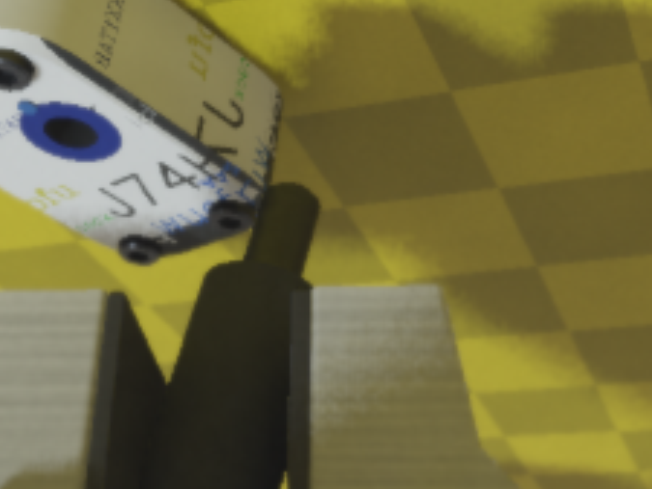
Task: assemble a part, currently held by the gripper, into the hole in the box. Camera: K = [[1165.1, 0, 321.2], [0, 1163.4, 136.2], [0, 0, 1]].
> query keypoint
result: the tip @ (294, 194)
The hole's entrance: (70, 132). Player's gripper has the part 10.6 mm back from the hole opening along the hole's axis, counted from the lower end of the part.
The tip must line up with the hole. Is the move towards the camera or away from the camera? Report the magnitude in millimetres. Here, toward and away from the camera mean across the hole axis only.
13.6 mm away

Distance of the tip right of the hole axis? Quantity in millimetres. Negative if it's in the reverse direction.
22.5

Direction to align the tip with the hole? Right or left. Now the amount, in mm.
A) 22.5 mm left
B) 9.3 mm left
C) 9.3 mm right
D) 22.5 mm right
A

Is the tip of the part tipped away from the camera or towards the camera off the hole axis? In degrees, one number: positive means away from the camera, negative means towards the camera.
1

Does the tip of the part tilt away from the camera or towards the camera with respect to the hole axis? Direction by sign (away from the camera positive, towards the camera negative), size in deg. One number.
1

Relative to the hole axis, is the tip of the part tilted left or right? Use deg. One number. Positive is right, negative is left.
8

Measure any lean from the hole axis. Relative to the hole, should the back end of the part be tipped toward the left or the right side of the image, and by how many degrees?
Toward the right side, 8 degrees

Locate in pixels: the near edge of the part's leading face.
(298, 183)

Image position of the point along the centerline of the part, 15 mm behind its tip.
(252, 336)

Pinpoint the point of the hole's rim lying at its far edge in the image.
(69, 147)

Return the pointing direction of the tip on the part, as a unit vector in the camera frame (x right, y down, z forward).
[0.22, -0.77, 0.60]

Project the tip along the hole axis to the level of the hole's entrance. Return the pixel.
(305, 102)
